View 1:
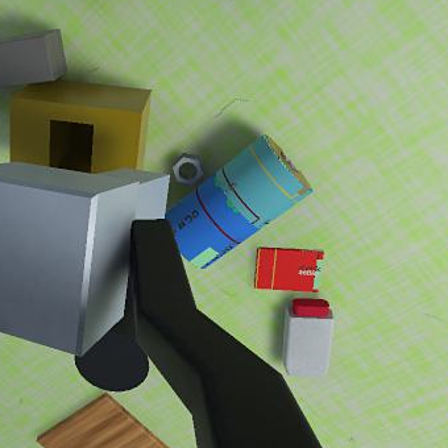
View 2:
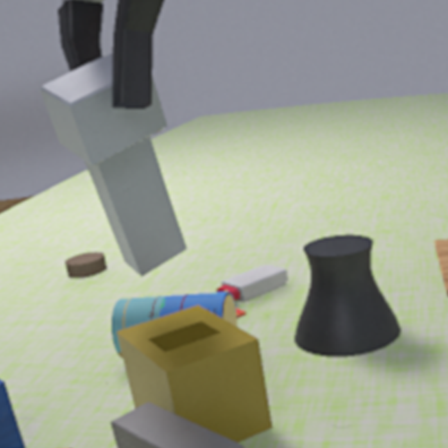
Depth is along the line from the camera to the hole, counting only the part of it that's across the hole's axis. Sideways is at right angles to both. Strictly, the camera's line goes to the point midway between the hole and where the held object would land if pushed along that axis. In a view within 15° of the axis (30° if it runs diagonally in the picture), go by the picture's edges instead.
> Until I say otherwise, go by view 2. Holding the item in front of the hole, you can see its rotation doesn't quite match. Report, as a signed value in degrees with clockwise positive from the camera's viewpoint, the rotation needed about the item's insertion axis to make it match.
+2 degrees

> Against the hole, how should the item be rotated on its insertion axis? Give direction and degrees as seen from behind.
Clockwise 2°

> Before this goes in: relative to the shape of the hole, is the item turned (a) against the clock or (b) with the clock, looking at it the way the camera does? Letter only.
a

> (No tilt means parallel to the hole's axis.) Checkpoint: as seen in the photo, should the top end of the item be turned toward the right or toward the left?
right

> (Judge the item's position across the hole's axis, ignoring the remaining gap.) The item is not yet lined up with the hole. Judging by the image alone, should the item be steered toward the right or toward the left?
Toward the right

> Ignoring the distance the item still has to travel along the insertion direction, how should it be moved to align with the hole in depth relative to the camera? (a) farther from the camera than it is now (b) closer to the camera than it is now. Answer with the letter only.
b

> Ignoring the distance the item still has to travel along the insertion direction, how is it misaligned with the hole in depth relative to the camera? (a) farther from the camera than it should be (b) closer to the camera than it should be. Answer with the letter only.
a

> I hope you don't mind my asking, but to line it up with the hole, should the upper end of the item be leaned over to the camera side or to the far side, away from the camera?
Far side

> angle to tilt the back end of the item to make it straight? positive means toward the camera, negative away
-18°
